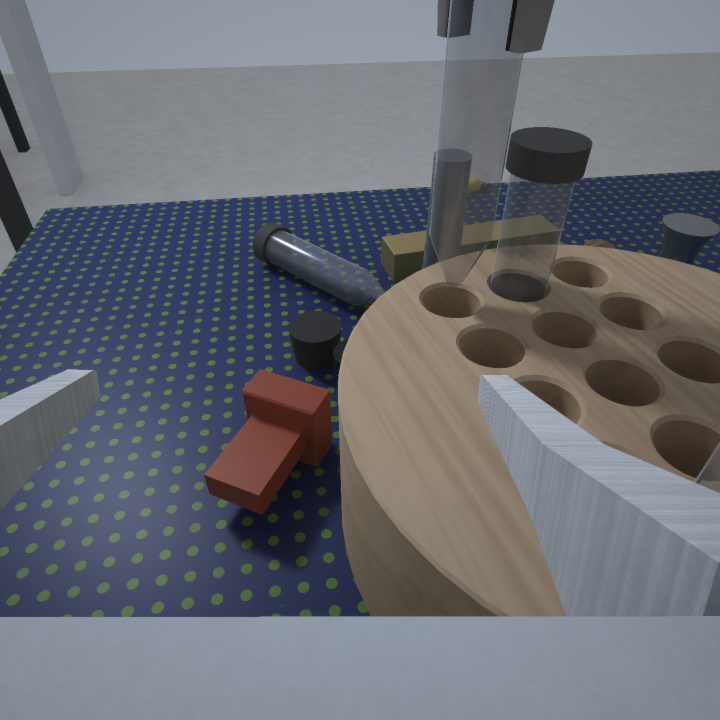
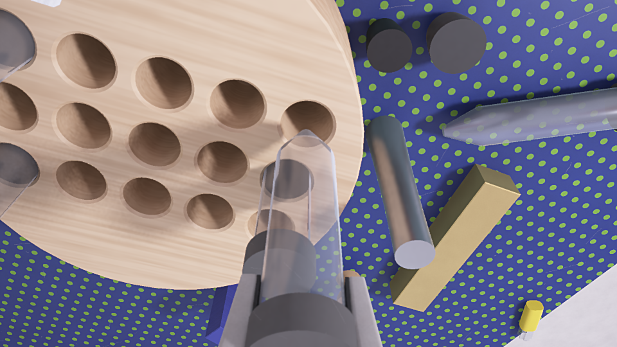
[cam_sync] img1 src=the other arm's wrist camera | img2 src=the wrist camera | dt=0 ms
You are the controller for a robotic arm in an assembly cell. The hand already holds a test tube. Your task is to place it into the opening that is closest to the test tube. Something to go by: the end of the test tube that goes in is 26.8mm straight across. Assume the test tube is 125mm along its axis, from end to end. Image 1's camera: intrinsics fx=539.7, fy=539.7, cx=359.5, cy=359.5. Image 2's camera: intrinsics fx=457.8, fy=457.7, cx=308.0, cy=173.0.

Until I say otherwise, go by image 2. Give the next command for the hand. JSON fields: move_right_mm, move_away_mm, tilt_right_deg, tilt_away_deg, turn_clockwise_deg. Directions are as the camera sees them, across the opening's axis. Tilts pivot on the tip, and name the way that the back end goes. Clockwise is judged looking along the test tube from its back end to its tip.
{"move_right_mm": 0.2, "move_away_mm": 0.1, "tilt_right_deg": 0, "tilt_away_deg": 0, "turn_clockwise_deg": 0}
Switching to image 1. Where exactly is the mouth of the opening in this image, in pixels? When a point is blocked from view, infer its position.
(451, 299)
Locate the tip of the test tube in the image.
(454, 282)
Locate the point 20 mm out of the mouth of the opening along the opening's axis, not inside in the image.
(456, 261)
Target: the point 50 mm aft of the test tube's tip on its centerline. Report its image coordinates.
(468, 175)
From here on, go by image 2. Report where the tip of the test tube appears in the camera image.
(306, 135)
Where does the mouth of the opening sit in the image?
(306, 126)
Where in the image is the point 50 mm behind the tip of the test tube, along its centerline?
(304, 197)
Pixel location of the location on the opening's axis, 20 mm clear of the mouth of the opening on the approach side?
(306, 146)
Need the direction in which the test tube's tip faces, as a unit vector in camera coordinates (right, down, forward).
[0.01, -0.57, 0.82]
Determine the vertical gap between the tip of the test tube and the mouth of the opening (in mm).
9 mm
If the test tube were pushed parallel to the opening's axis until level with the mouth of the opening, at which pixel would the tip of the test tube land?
(306, 126)
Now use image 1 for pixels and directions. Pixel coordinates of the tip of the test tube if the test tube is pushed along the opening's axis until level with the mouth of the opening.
(451, 299)
